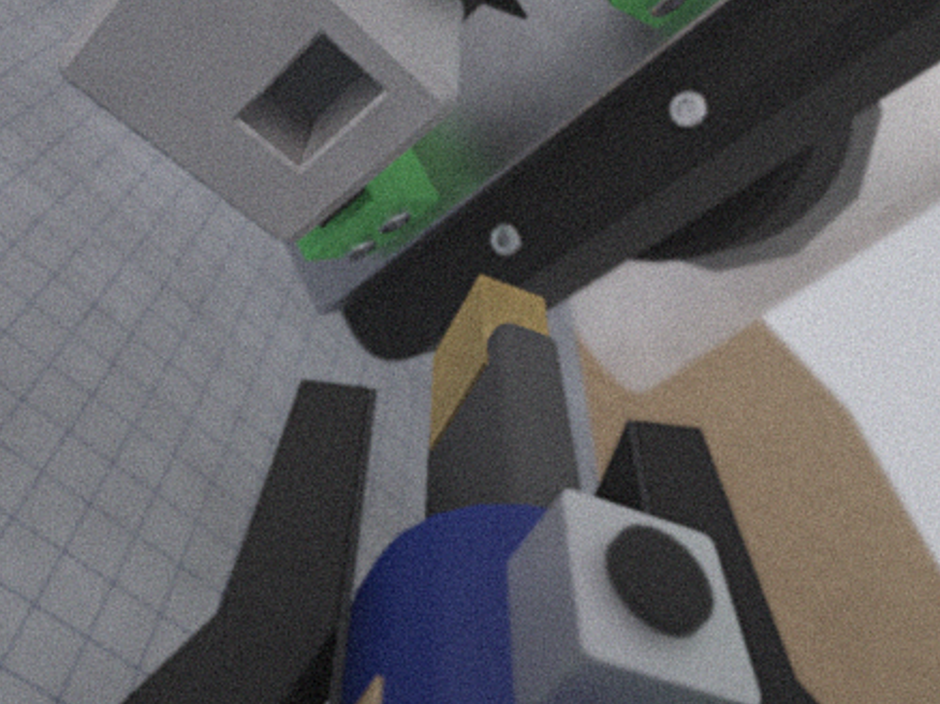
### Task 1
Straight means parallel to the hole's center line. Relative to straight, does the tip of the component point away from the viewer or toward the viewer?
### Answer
away
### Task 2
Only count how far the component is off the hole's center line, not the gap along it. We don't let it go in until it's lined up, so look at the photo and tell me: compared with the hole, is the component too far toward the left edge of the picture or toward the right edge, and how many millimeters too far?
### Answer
Toward the right edge, 19.1 mm
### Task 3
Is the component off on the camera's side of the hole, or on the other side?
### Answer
the other side
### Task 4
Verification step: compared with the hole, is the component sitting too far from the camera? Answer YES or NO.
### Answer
YES
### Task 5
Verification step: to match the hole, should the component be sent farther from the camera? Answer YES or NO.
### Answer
NO
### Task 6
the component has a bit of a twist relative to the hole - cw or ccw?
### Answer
ccw
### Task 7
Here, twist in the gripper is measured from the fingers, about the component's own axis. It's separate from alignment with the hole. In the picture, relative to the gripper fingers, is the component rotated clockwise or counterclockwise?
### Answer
It's rotated clockwise.
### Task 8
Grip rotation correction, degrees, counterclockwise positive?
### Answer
+16°
